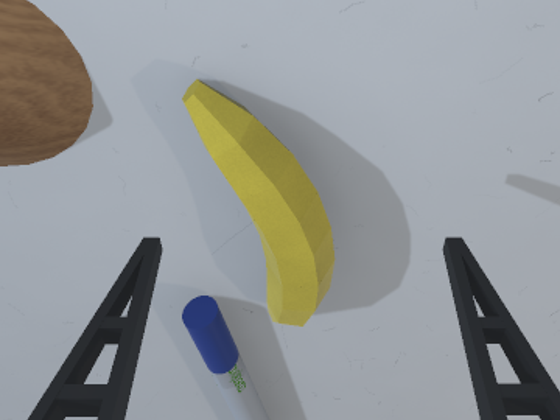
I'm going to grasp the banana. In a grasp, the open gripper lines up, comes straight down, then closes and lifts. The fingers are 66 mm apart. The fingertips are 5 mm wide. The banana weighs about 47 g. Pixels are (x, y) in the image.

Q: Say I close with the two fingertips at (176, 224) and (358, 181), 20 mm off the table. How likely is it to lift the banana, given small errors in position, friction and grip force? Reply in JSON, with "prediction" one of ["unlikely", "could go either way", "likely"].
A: {"prediction": "could go either way"}
